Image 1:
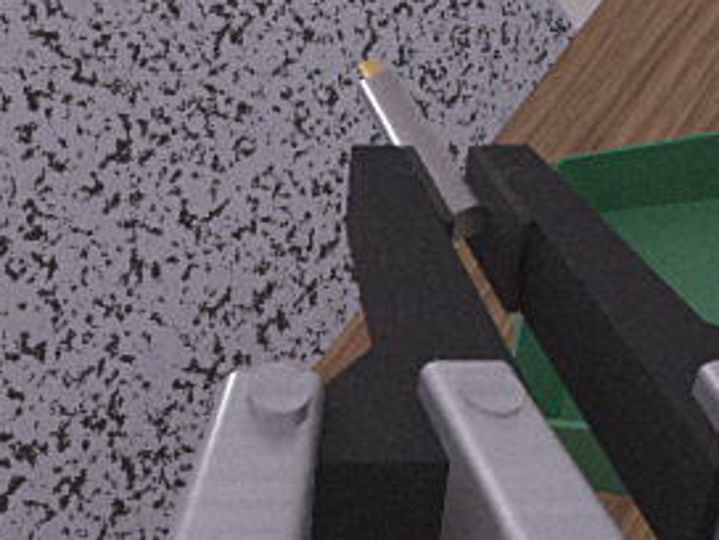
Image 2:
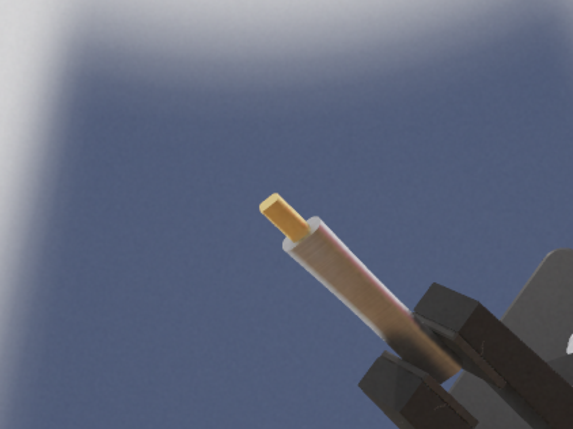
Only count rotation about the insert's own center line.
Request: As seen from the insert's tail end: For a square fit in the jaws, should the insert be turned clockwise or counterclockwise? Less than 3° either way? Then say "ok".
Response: clockwise
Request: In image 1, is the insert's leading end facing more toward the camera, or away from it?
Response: away
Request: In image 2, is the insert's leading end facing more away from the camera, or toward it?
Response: toward
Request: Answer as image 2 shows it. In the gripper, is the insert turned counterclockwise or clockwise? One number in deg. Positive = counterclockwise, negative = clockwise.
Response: -27
